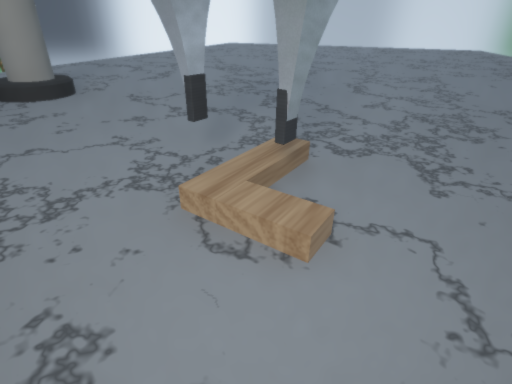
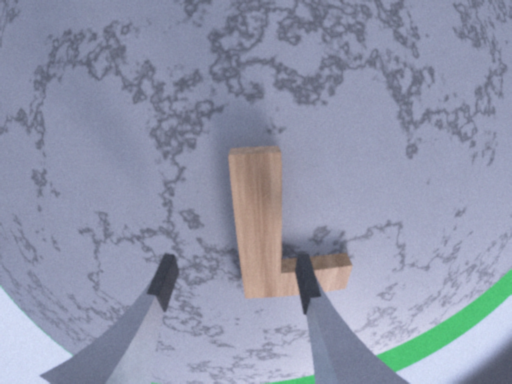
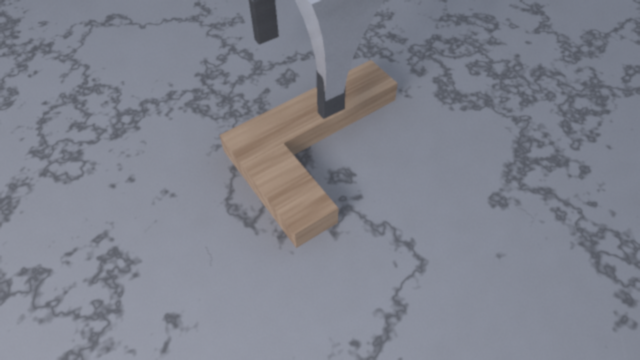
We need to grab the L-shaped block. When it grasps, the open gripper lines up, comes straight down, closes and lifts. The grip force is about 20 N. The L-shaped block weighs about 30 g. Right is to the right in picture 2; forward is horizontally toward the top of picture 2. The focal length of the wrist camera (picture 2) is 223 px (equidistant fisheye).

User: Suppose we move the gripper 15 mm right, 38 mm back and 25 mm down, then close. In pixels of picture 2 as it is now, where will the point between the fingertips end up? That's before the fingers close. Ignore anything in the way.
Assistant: [262, 278]

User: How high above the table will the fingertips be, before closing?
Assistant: 5 mm

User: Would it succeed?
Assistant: No

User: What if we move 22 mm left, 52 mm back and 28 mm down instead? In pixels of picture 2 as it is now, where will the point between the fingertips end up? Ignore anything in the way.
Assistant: [212, 287]

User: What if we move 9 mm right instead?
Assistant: [253, 264]
